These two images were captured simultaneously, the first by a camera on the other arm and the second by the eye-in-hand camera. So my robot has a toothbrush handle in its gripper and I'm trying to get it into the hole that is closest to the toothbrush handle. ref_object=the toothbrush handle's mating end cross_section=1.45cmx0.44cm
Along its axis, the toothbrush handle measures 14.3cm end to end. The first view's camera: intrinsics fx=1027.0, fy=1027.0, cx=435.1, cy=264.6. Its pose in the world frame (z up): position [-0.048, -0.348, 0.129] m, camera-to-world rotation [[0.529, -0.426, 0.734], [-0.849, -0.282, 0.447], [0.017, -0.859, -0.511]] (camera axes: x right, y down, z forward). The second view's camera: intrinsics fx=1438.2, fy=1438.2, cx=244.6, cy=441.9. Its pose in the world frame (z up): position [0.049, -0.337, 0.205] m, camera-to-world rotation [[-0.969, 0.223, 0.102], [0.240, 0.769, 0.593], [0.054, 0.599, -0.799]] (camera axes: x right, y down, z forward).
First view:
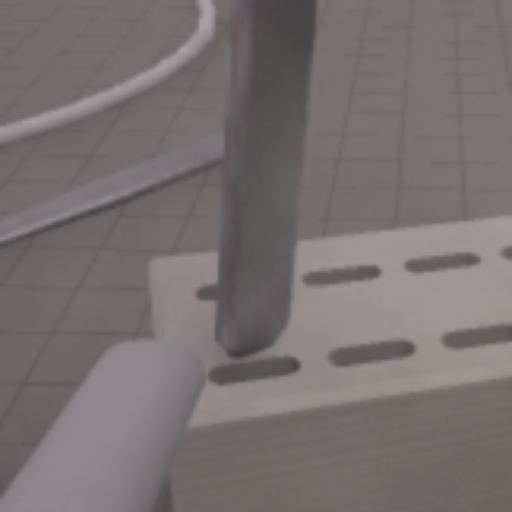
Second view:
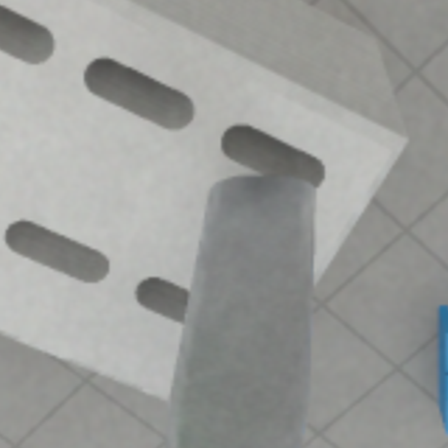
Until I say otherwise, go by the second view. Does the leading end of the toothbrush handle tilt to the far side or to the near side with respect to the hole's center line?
far side
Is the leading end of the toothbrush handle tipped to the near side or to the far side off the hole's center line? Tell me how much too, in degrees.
far side, 5°
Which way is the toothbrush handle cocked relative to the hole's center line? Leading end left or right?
right
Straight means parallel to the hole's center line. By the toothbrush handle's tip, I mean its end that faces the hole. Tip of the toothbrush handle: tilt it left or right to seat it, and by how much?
Left by 6°
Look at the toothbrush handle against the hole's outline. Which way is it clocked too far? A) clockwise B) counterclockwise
B
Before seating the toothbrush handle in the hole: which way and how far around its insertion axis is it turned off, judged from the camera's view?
counterclockwise 30°
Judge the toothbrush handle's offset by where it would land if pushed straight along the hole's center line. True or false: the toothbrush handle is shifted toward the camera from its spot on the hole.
False
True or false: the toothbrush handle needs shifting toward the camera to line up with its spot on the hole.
True
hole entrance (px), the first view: (254, 370)
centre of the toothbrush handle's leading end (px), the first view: (251, 349)
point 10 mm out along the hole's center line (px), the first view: (250, 321)
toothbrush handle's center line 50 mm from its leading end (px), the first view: (270, 68)
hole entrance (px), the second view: (273, 158)
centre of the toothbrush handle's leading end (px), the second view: (263, 183)
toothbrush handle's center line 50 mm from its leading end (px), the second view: (243, 364)
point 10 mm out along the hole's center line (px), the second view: (278, 191)
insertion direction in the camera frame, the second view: [-0.05, -0.60, 0.80]
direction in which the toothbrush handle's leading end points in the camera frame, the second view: [0.06, -0.54, 0.84]
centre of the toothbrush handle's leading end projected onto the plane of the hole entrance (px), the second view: (262, 175)
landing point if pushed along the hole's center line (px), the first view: (252, 360)
